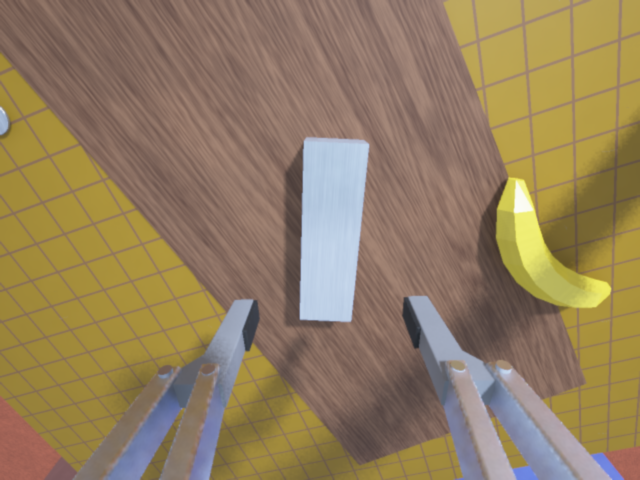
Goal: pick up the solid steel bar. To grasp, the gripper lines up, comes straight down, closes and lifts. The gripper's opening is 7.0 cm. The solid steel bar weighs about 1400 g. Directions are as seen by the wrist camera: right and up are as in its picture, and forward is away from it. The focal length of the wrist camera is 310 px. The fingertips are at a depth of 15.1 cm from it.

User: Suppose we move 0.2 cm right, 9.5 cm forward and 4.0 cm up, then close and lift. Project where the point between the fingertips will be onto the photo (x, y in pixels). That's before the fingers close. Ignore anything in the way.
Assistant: (329, 231)

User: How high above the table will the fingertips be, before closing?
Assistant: 1.0 cm

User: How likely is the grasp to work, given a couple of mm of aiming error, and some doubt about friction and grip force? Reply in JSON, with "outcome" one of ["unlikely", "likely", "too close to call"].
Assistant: {"outcome": "likely"}
